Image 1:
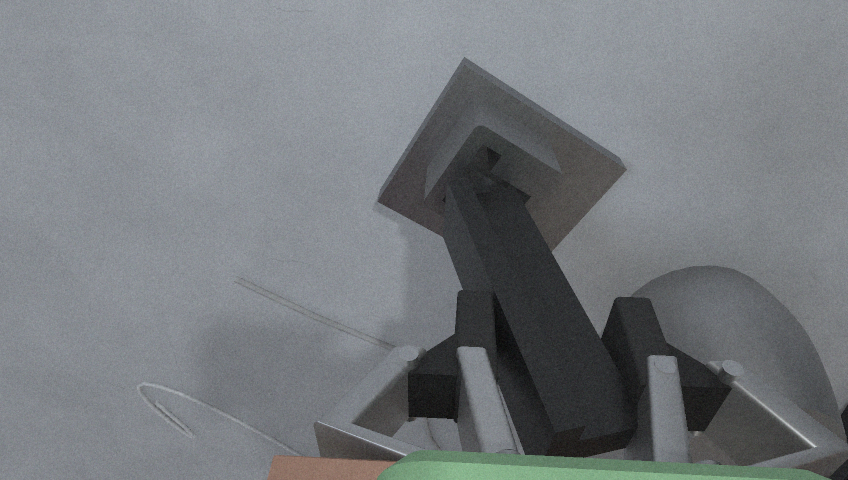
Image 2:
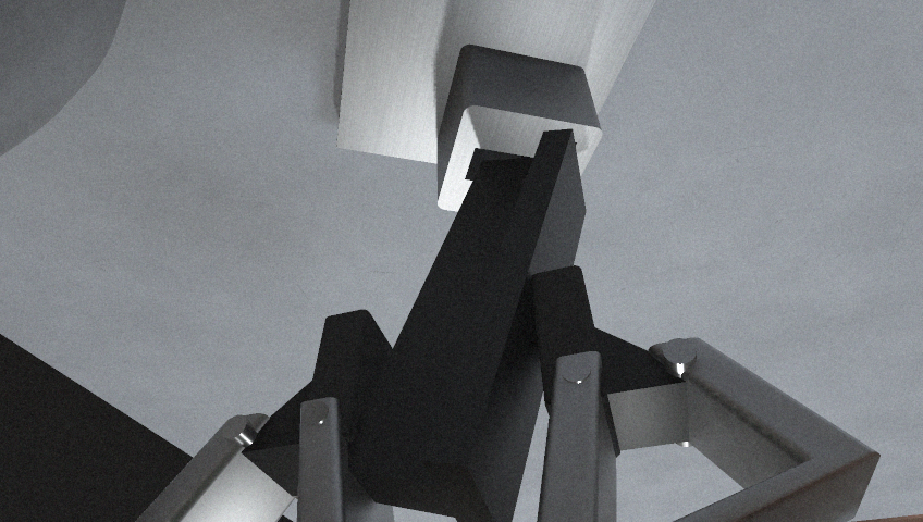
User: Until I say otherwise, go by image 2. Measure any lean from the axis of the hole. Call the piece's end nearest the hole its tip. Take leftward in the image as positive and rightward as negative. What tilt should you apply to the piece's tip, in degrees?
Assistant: 17°

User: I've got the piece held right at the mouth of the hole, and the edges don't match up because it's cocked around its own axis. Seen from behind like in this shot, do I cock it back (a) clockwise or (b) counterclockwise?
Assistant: a

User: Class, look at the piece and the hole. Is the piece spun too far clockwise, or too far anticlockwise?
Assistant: anticlockwise

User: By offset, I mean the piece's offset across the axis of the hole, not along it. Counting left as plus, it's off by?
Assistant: -4 mm

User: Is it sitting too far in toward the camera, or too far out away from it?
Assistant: Too far in toward the camera

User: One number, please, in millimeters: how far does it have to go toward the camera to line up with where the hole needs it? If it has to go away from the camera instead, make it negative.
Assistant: -3 mm

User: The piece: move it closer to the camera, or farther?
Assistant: Farther

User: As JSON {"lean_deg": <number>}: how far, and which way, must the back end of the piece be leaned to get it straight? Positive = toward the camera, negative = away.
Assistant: {"lean_deg": -9}

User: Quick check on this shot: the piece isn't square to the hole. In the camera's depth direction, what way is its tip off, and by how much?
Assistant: Away from the camera, 9°
